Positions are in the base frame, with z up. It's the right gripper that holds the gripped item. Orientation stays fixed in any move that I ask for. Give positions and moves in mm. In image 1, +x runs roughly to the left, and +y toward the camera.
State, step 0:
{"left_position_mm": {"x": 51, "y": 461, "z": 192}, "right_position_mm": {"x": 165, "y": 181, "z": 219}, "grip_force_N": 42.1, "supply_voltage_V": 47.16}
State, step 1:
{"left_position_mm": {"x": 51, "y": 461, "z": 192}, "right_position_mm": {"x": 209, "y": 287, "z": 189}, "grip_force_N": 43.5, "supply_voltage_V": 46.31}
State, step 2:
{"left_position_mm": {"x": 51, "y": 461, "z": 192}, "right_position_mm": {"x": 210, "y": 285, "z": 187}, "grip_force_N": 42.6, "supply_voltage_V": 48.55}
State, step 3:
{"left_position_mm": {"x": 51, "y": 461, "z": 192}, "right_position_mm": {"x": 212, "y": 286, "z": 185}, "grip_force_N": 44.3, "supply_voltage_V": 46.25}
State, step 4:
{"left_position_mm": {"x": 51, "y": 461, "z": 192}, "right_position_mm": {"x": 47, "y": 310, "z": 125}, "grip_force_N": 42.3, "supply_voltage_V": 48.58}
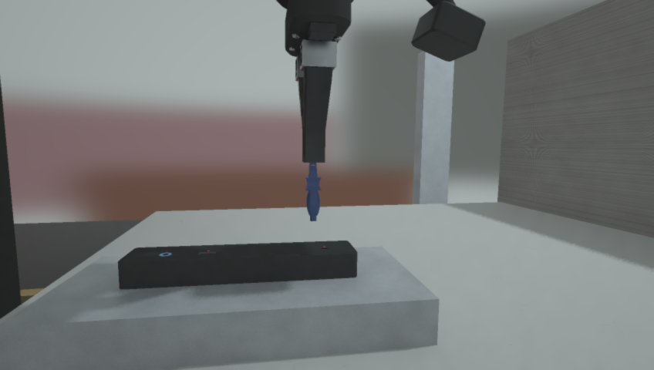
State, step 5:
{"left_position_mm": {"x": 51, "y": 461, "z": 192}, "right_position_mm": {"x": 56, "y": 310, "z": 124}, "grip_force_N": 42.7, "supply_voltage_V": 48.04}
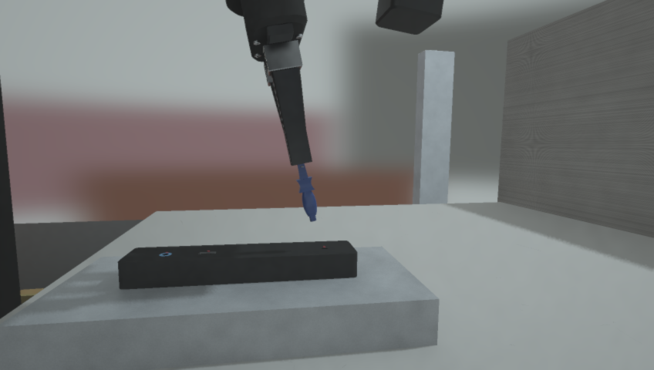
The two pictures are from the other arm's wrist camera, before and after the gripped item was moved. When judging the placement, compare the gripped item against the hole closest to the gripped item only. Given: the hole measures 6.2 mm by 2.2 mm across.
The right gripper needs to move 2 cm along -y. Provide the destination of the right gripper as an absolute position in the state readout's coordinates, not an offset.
{"x": 56, "y": 290, "z": 124}
